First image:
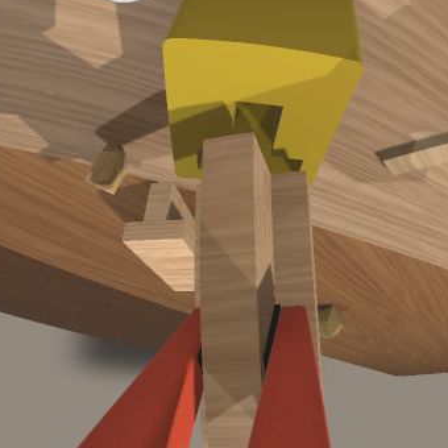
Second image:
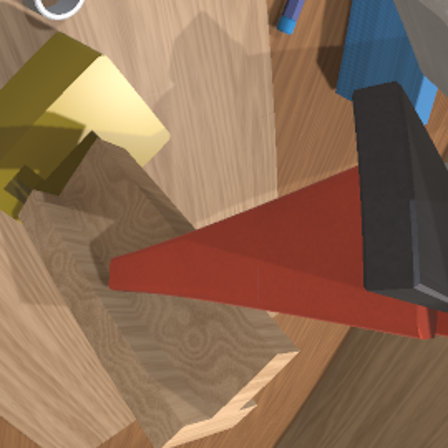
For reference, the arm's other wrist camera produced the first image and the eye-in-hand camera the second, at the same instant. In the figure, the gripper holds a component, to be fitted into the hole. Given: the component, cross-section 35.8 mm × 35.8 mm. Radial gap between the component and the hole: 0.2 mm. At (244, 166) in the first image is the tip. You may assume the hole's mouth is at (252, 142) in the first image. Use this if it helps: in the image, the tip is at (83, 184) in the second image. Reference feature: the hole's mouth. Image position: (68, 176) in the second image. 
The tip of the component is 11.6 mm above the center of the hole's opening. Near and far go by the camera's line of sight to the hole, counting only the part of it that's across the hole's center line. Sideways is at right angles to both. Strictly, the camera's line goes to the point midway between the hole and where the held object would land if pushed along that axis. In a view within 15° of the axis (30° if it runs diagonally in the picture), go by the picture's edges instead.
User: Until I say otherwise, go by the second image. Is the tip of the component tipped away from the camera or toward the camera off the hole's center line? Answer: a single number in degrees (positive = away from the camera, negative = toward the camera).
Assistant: -6
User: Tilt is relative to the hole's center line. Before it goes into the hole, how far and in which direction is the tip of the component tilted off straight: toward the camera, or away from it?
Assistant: 6° toward the camera
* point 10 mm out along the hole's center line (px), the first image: (249, 166)
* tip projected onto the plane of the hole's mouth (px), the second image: (69, 170)
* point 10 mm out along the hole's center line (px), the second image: (80, 189)
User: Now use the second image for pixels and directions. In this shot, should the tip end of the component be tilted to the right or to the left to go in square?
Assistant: It should be tilted to the left.
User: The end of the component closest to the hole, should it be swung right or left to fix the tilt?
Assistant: It should be swung left.
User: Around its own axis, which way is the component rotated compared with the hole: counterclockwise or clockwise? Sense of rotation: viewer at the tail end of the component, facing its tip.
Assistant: counterclockwise
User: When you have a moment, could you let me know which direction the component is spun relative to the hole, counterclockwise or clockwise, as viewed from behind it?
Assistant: Counterclockwise
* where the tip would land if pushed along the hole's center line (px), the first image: (247, 137)
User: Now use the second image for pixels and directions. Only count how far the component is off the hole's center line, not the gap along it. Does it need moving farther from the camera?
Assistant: Yes.
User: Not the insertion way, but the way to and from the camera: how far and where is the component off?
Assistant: 1.9 mm too close to the camera
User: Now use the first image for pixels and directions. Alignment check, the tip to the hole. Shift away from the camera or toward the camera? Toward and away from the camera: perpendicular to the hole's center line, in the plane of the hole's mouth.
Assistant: away
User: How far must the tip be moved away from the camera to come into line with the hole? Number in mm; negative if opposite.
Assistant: +2.0
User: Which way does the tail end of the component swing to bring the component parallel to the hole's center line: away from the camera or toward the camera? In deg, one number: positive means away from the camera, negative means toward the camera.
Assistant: -6
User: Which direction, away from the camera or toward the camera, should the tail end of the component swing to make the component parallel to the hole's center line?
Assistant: toward
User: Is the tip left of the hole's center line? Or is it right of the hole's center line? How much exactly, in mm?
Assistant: left, 1.7 mm
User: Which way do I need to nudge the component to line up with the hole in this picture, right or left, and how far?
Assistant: Right, 1.7 mm
